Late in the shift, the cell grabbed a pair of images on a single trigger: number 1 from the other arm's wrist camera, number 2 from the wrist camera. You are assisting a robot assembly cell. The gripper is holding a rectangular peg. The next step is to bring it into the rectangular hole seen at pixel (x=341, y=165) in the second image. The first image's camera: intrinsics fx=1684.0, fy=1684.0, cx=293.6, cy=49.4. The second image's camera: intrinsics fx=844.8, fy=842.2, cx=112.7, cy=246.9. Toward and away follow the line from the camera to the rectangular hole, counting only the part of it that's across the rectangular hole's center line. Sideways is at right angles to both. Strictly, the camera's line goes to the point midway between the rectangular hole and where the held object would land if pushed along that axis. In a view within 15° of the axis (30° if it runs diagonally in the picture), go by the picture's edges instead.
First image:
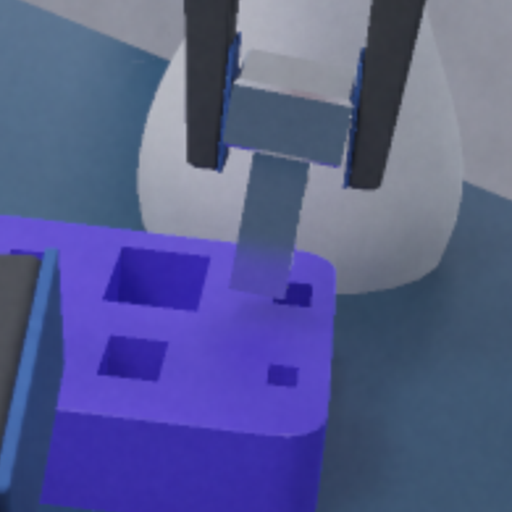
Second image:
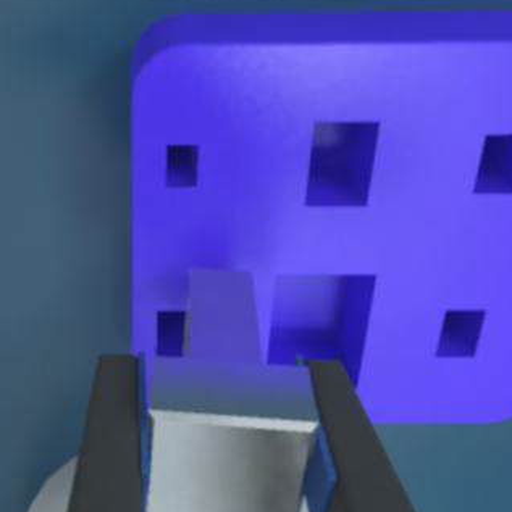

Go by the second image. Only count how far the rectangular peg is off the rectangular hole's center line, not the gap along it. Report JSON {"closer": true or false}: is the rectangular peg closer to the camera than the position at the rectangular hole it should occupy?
{"closer": false}
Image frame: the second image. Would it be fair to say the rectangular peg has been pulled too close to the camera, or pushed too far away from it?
pushed
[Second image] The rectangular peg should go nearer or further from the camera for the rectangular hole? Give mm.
Nearer, 17.3 mm.
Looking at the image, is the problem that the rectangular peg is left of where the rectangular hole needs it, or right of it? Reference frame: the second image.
It's left of it.
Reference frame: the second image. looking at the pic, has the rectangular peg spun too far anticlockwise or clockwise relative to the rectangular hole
clockwise
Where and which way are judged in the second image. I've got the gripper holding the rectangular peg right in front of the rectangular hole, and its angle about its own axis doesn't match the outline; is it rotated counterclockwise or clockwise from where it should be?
It's rotated 2° clockwise from where it should be.
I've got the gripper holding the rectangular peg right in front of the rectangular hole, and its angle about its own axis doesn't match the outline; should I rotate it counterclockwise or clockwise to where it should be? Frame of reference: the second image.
Rotate it 2° counterclockwise.
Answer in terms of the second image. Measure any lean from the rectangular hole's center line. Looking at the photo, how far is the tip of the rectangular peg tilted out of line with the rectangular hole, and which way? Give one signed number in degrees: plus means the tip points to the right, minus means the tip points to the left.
4°
